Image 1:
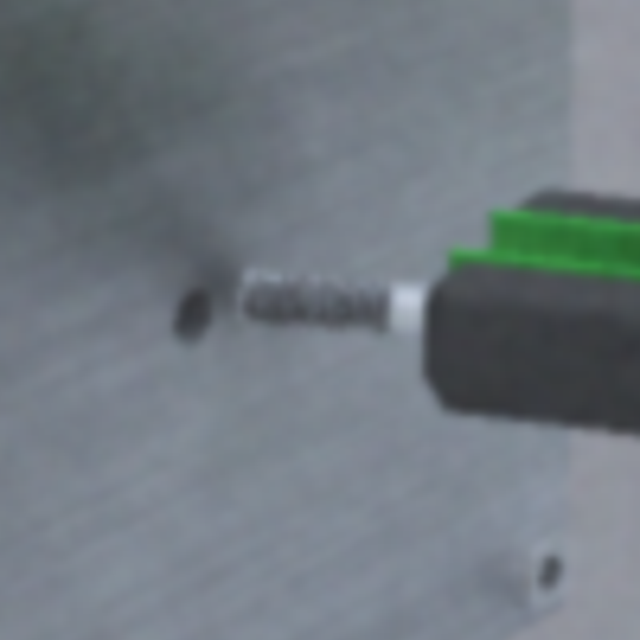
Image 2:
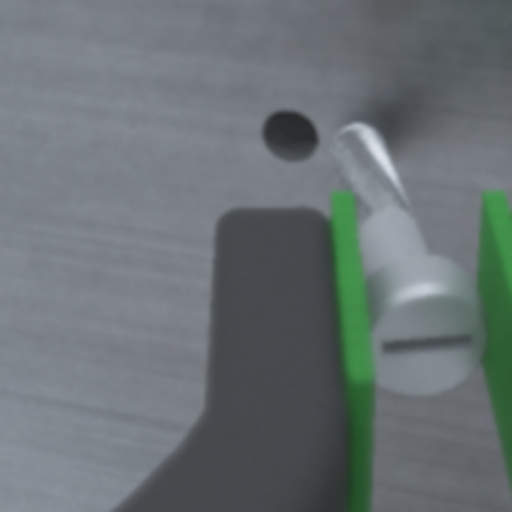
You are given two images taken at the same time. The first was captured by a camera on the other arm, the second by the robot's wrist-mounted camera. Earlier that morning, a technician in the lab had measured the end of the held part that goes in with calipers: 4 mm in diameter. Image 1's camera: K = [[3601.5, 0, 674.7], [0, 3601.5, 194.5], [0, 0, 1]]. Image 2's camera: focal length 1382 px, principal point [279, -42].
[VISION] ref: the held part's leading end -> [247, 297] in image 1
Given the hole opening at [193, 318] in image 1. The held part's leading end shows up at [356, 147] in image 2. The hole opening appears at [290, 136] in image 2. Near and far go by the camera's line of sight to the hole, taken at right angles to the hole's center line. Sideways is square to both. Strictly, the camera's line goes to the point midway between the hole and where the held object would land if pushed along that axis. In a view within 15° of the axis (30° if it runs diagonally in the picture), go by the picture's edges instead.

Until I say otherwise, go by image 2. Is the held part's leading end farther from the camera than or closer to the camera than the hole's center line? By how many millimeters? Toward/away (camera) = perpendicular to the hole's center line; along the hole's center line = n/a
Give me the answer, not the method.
closer, 2.2 mm
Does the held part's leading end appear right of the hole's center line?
yes
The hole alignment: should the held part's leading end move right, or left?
left
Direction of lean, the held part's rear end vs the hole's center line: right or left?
right
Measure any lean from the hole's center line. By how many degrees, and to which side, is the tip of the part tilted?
21° to the left
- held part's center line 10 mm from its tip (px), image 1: [381, 309]
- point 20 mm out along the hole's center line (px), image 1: [418, 379]
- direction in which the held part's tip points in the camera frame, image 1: [-0.98, -0.08, 0.16]
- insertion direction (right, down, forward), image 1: [-0.84, -0.19, 0.50]
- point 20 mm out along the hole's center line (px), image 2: [203, 293]
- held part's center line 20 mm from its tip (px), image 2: [418, 319]
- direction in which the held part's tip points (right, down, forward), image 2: [-0.13, -0.37, 0.92]
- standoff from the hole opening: 0.8 mm
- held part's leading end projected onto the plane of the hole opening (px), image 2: [359, 142]
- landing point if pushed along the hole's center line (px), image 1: [238, 294]
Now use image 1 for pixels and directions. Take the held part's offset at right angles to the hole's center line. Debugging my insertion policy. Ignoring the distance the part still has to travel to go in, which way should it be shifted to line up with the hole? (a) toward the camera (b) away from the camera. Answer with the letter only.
a
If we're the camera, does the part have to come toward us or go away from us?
toward us
